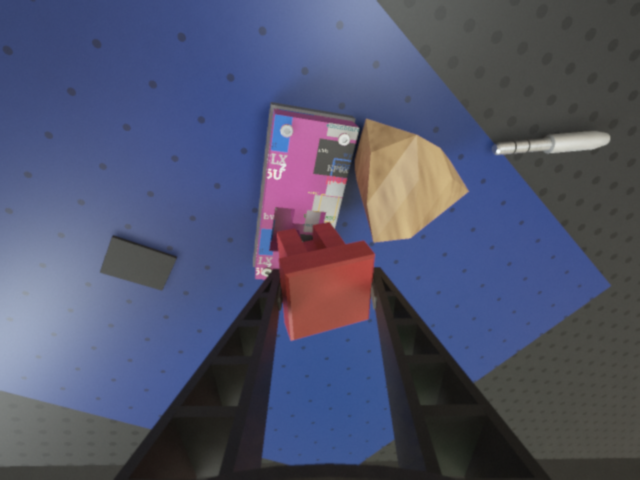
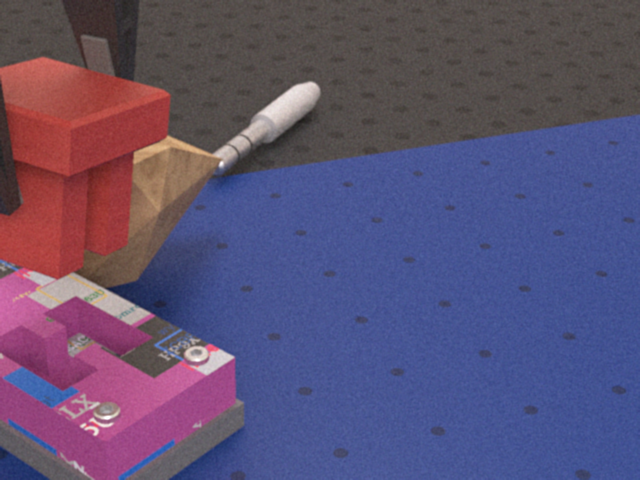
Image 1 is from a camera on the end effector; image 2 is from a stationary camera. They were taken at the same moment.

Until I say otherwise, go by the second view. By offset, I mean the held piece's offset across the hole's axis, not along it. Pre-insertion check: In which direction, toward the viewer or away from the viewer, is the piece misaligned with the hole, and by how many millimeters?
Away from the viewer, 3.5 mm

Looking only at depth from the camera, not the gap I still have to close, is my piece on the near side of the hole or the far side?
It's on the far side.

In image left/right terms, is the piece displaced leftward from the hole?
Yes

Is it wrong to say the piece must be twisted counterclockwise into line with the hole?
Yes

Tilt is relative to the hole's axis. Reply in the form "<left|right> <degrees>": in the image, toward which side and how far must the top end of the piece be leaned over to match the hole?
left 7.8

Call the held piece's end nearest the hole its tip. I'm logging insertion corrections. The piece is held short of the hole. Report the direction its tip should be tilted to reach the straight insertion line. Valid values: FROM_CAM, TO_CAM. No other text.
FROM_CAM
